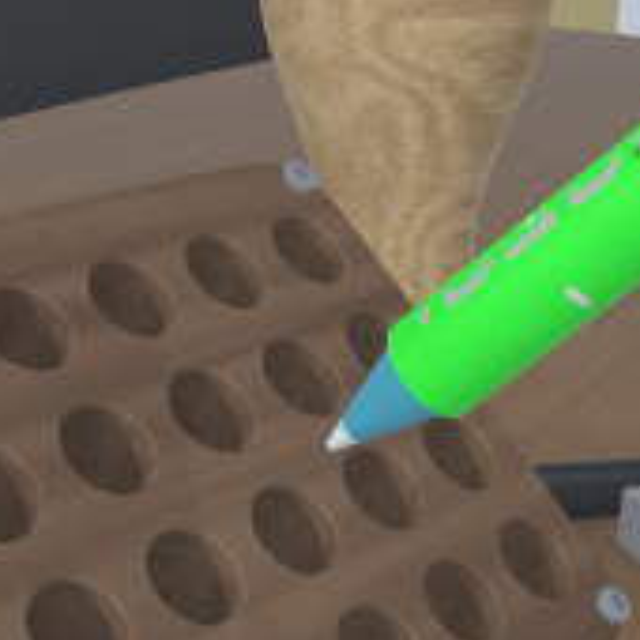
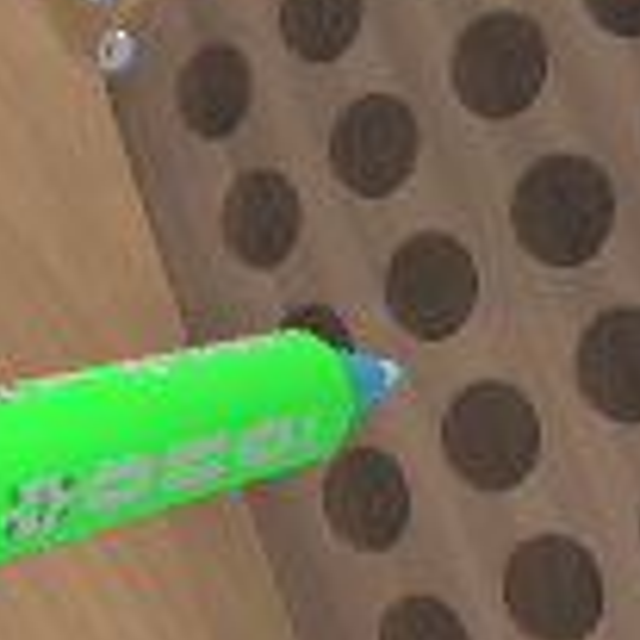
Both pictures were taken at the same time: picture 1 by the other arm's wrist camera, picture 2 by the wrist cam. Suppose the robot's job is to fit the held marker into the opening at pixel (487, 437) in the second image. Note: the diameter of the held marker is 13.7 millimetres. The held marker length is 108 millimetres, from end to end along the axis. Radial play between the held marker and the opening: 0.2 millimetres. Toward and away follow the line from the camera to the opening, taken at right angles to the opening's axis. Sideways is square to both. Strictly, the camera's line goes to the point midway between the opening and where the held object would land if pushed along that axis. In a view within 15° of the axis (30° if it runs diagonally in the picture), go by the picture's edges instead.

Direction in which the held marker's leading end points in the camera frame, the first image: [-0.59, 0.45, 0.67]
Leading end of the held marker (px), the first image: (330, 446)
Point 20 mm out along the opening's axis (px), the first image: (378, 450)
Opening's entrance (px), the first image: (296, 527)
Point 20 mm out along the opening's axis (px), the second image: (400, 444)
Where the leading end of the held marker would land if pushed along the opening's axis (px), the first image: (249, 526)
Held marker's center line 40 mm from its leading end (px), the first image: (558, 269)
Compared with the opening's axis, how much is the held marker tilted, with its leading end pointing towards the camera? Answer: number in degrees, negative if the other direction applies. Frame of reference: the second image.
1.3
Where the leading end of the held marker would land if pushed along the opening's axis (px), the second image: (483, 371)
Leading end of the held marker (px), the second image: (394, 371)
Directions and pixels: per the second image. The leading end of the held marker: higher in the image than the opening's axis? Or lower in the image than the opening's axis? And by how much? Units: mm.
Higher, 8 mm
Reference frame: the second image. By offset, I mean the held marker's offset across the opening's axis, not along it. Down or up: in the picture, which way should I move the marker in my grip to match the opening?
down
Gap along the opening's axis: 20 mm
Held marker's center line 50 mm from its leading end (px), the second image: (79, 450)
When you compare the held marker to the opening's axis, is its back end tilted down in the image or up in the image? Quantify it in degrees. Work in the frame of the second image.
Down, 7.8°
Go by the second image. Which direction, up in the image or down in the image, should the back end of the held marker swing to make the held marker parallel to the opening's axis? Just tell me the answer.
Up
